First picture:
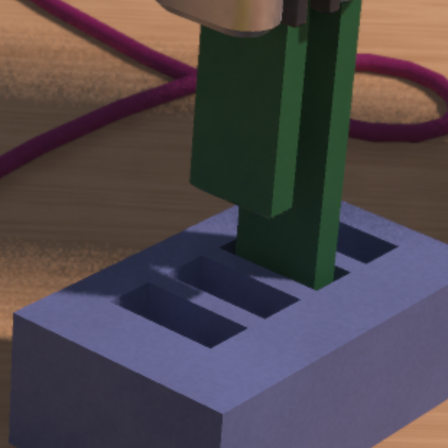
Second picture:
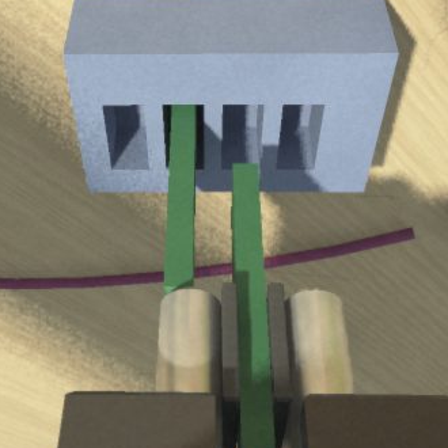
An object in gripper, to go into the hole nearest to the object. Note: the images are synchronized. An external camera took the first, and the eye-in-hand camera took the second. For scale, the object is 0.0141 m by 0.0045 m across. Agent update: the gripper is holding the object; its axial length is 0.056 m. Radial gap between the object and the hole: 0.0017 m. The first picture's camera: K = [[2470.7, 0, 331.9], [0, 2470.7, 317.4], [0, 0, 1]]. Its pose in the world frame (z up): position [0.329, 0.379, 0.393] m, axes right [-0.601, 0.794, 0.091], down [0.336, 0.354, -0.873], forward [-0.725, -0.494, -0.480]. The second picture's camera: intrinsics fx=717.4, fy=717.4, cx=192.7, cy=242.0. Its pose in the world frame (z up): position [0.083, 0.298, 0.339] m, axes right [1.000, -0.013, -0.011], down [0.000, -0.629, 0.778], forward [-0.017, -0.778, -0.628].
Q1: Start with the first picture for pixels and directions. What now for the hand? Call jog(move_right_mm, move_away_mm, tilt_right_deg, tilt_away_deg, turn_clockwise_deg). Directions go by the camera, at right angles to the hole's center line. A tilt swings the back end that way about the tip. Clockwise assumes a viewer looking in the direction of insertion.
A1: jog(0.0, 0.0, 0, 0, 0)
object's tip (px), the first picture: (239, 201)
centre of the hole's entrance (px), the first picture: (233, 286)
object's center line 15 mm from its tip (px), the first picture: (248, 99)
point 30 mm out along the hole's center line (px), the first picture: (249, 86)
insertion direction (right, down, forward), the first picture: [-0.09, 0.87, 0.48]
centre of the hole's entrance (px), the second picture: (241, 138)
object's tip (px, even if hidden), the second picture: (243, 186)
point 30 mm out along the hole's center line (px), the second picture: (247, 257)
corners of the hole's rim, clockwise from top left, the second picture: (222, 104), (264, 104), (259, 169), (220, 169)
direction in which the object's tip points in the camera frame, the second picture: [0.01, -0.78, 0.63]
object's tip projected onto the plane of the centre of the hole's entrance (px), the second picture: (241, 138)
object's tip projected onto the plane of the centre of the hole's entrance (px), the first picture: (232, 286)
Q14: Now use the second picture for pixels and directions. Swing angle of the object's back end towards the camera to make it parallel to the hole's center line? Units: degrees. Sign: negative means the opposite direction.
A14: 0.1
